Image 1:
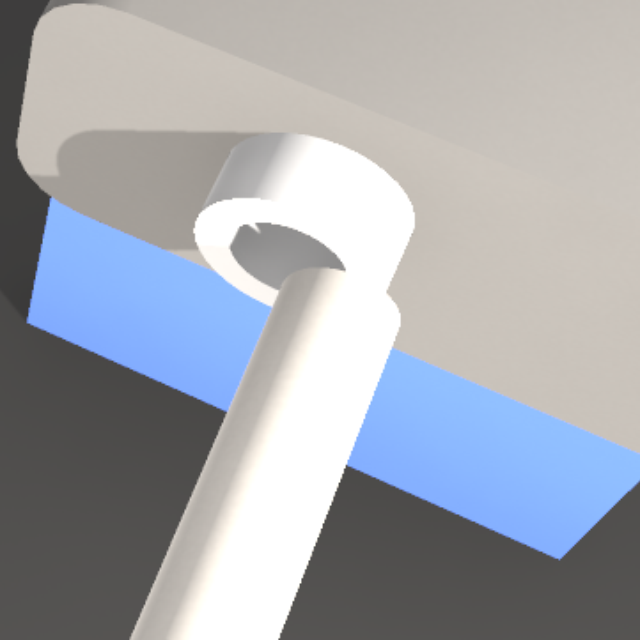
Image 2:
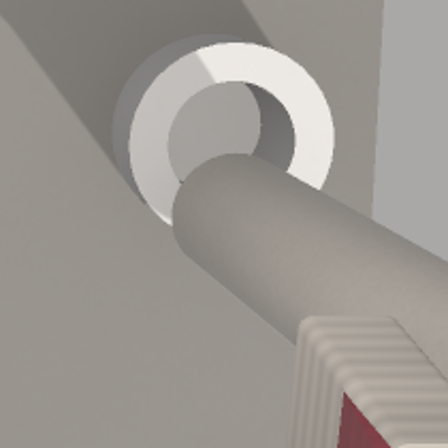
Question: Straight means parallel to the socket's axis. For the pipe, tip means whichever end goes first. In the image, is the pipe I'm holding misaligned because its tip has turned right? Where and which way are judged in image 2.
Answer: No

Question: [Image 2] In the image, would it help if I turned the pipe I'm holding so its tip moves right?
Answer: Yes

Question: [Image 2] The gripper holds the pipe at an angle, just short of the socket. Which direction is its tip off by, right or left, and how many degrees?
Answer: Left, 4 degrees

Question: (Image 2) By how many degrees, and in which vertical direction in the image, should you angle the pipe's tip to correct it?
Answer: 2° down

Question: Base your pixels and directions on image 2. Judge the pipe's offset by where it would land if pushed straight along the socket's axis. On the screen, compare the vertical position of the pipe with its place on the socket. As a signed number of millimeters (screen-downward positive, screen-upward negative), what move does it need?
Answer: -7.7 mm

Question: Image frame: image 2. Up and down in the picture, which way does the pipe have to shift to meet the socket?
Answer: Up
